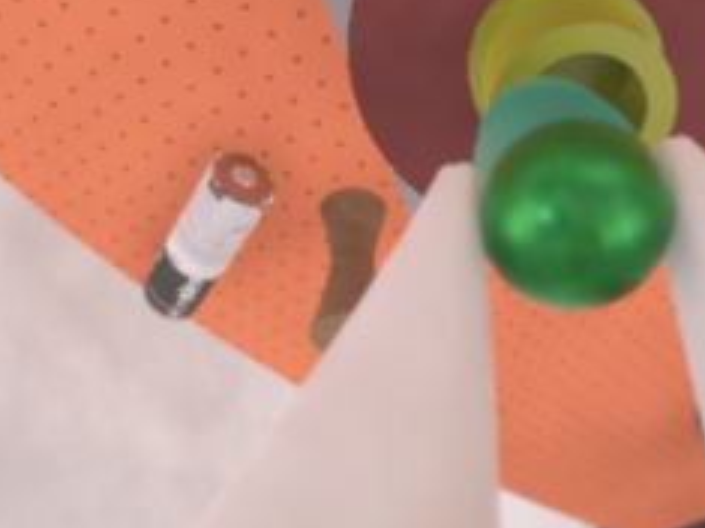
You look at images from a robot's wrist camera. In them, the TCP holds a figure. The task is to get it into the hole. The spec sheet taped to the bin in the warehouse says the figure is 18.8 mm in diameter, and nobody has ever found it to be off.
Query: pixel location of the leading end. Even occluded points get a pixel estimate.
(545, 142)
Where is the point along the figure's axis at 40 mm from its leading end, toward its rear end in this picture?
(574, 212)
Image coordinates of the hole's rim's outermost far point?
(600, 165)
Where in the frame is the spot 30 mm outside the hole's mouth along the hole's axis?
(631, 233)
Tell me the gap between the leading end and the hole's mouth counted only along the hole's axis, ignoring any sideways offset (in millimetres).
5.5 mm
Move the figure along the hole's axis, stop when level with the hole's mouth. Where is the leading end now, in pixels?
(540, 124)
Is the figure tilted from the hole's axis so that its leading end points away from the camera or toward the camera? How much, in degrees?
away, 20.8°
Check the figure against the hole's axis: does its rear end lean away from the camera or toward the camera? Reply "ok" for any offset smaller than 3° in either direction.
toward
